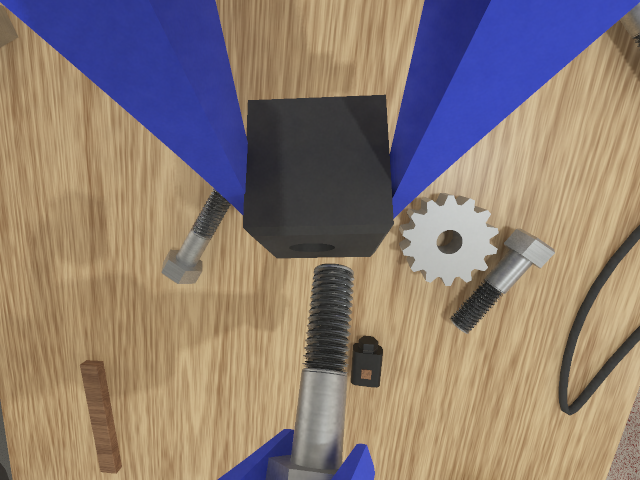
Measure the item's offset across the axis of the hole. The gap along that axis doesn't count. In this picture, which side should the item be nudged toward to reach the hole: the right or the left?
It should be nudged toward the left.
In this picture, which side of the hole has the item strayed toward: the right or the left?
It has strayed toward the right.
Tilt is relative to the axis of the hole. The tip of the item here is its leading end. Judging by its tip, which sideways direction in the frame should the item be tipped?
Left
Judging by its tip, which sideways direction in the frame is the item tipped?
Right
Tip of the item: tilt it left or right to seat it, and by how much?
Left by 7°
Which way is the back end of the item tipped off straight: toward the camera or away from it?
The back end is tipped toward the camera.
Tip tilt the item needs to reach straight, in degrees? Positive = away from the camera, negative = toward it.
-14°
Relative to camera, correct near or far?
Near
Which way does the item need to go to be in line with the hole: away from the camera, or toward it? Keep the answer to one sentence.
It needs to go toward the camera.
